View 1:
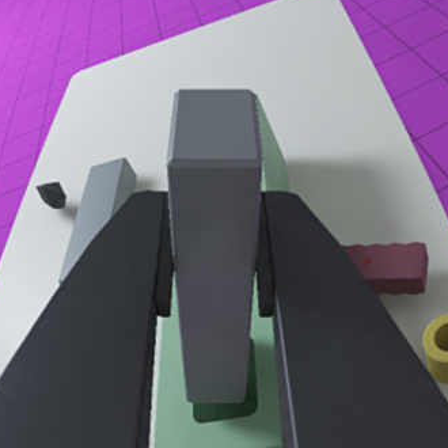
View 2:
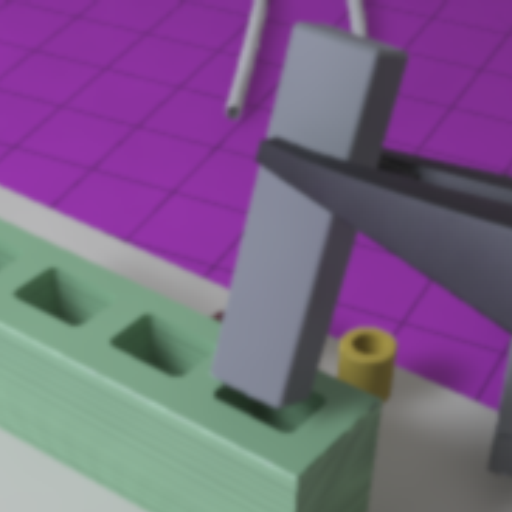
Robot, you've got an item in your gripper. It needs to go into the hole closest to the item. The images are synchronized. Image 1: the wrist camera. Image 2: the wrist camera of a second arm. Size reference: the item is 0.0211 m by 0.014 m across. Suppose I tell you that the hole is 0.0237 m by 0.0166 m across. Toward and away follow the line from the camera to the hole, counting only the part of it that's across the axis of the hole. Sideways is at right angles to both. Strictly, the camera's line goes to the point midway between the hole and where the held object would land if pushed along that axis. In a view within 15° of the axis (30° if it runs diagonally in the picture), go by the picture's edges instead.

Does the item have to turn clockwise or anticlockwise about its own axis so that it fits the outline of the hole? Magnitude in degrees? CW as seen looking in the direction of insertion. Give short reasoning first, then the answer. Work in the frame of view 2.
Across its leading end, its midline runs from [226, 372] to [292, 404]
Matched to the hole, that would run from [226, 372] to [292, 404]
So it's rolled about 0°
Answer: 0°
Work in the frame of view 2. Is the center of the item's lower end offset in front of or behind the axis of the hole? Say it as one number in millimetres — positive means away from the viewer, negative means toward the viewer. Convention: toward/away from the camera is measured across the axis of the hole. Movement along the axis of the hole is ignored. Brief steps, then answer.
View 2: leading end at [259, 388], hole at [269, 397]
View 1: leading end at [215, 368], hole at [224, 379]
Let g be the gap along the axis, d the offset away from view 2's camera, and s the offset to the right in view 2
s ≈ -2.6 mm
In view 2 it looks 1.9 mm out along the axis: 0.77 g + 0.64 d = 1.9
In view 1 it looks 0.0 mm across the axis (right is positive): 1.0 d + 0.03 s = 0.0
Solving: g = 2.4 mm, d = 0.1 mm
Answer: 0.1
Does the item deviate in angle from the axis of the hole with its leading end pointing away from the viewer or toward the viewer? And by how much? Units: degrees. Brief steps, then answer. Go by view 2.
If it were straight, the item would be seen about 51° from end-on
It's seen about 70° from end-on
Its rear end leans 70 - 51 = 19° away from the viewer, so its leading end points toward the viewer
Answer: 19° toward
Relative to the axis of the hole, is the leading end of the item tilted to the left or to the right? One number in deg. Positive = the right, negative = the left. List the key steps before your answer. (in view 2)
Leading end at [259, 388]
50 mm back along its center line: [316, 171]
If it were straight, that would be at [266, 194]
The difference has a component of 50.8 px to the right
At about 4.78 px/mm, that's 50.8 / 4.78 = 10.6 mm
Its rear end leans asin(10.6 / 50) = 12° that way, so its leading end points to the left
Answer: -12
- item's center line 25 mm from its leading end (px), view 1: [214, 313]
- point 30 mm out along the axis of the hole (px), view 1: [172, 318]
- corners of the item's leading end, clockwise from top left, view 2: [212, 377], [240, 368], [305, 400], [278, 409]
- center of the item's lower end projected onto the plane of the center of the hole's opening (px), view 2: [258, 396]
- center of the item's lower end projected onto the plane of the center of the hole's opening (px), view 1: [218, 372]
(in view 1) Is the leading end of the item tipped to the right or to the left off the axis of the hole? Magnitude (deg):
18° left
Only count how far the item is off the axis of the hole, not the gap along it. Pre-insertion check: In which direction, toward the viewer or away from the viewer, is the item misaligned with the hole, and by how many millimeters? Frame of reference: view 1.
Away from the viewer, 2.6 mm
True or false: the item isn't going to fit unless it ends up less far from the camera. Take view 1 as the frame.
True
